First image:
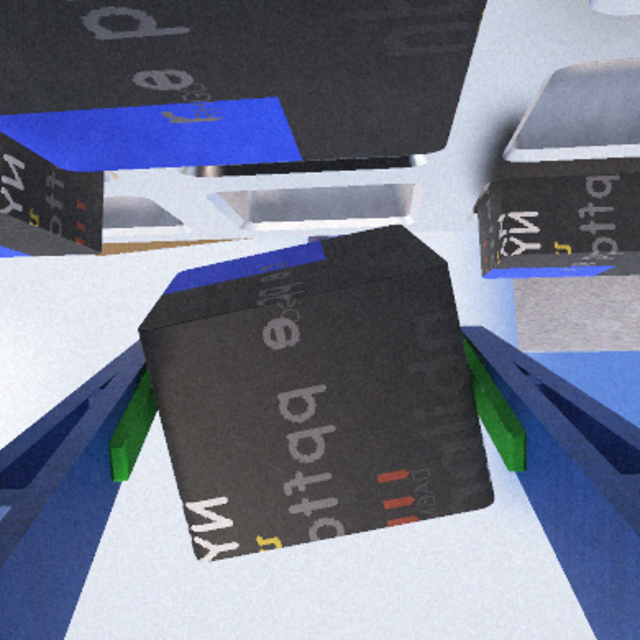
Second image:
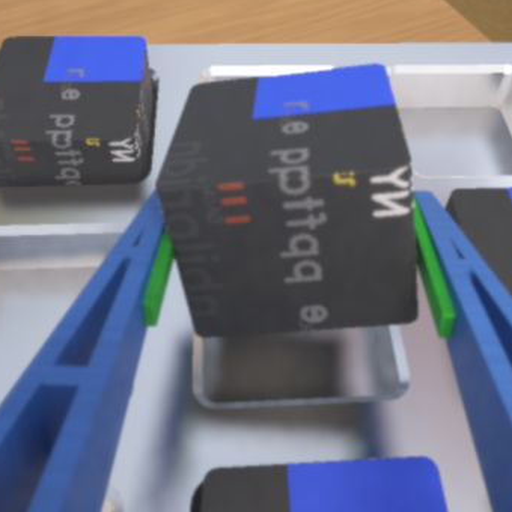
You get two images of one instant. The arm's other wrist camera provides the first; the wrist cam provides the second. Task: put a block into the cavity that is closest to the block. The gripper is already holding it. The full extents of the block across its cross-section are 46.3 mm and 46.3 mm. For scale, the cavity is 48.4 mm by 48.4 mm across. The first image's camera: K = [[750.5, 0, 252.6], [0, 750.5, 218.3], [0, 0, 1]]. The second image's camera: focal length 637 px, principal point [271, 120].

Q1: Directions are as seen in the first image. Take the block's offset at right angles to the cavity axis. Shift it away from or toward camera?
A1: Away
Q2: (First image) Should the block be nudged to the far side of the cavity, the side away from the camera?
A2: Yes
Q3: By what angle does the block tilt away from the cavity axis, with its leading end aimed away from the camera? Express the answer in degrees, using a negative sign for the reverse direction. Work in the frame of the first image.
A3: -18
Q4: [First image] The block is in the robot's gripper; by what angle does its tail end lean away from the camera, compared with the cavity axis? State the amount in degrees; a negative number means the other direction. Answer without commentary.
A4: 18
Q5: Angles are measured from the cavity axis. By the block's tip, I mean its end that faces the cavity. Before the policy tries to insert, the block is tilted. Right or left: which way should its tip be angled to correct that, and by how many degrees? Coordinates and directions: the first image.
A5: Right, 12 degrees
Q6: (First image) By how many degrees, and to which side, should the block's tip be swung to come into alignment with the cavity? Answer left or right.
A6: 12 degrees, right
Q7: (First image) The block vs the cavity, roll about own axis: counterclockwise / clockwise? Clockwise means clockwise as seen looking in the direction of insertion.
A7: clockwise
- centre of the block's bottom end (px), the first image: [288, 268]
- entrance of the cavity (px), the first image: [289, 136]
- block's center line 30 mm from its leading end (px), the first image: [325, 431]
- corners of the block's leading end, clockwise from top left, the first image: [177, 271], [400, 222], [451, 264], [133, 332]
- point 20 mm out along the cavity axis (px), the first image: [291, 245]
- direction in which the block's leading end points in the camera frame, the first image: [-0.22, -0.97, -0.11]
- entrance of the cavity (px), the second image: [294, 301]
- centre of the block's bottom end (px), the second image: [304, 256]
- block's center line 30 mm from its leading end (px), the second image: [287, 145]
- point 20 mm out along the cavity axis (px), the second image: [301, 261]
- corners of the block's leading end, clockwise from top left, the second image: [218, 206], [392, 190], [421, 323], [192, 339]
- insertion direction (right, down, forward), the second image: [-0.05, 0.69, 0.72]
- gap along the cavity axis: 24.2 mm
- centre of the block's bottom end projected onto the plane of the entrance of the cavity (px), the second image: [296, 305]
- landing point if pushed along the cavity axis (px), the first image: [286, 134]
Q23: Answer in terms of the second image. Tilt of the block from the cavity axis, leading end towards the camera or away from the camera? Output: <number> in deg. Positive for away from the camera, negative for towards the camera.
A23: -17
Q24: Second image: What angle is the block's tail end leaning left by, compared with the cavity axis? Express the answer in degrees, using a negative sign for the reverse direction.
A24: 14
